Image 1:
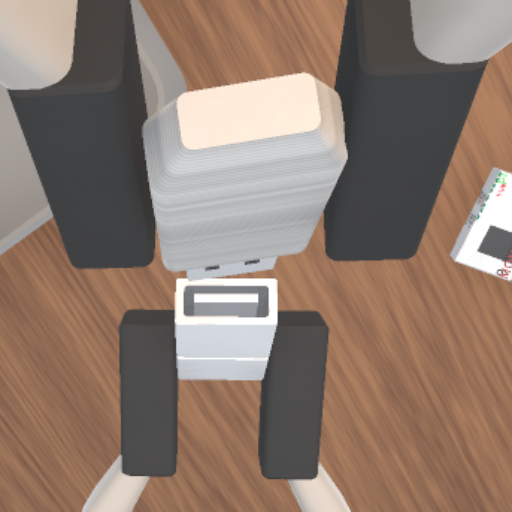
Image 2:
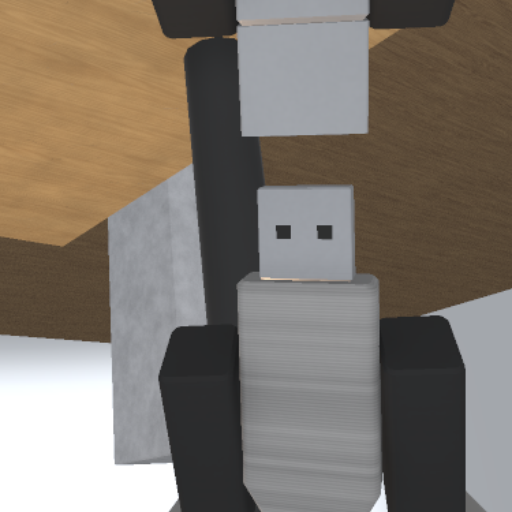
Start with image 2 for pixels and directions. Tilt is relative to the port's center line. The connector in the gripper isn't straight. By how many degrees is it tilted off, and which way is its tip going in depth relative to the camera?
13°, tip away from the camera
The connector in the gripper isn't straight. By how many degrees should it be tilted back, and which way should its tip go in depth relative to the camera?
13°, tip toward the camera
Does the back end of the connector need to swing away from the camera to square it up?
Yes
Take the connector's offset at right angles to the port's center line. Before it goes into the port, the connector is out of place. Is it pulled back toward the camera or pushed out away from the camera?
Pushed out
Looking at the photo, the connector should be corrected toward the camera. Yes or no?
Yes
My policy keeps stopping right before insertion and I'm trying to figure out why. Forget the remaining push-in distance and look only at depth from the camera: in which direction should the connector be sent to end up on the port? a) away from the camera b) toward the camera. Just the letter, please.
b
